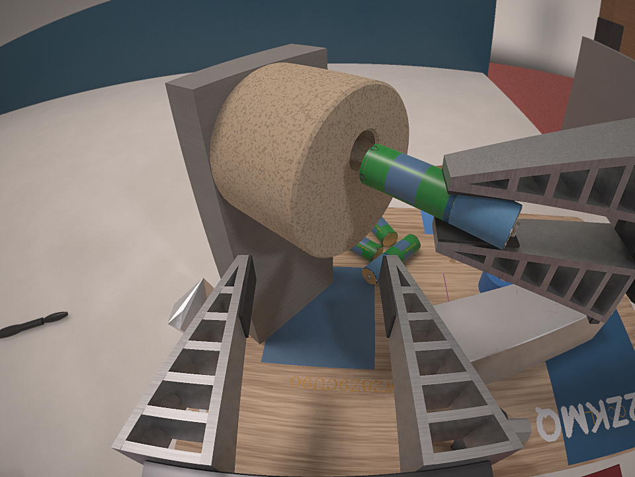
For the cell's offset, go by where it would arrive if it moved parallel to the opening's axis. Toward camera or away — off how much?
4.4 mm toward the camera.
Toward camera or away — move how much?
4.4 mm away from the camera.
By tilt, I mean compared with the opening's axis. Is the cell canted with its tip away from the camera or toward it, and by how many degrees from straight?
Tip toward the camera, 5°
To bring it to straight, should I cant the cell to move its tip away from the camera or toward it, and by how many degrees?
Tip away from the camera, 5°
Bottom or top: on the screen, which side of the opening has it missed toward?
bottom
